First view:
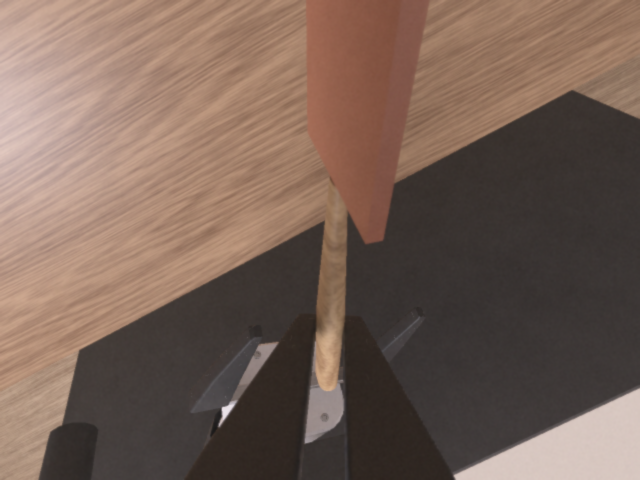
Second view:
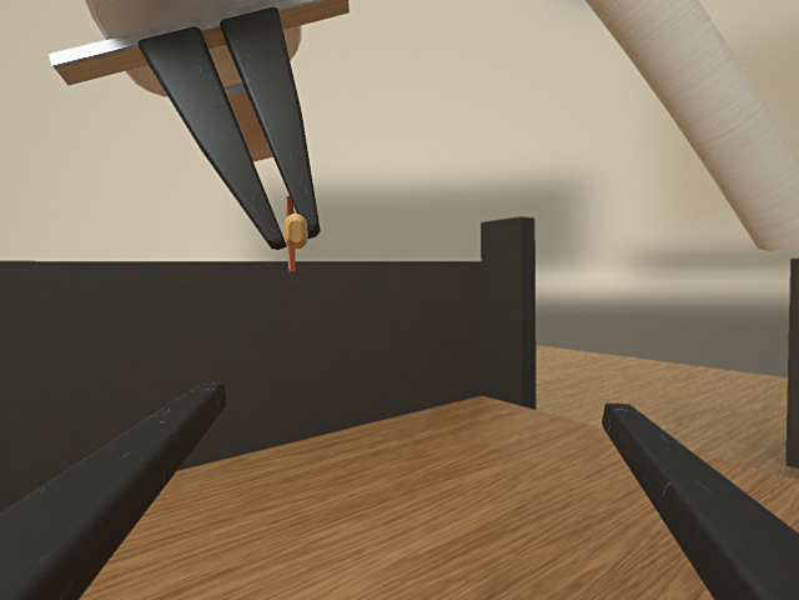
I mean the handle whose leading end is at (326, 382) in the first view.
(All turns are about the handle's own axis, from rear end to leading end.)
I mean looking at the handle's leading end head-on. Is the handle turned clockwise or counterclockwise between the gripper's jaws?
Clockwise
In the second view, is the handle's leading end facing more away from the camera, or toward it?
Toward
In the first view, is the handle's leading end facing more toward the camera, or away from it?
Away
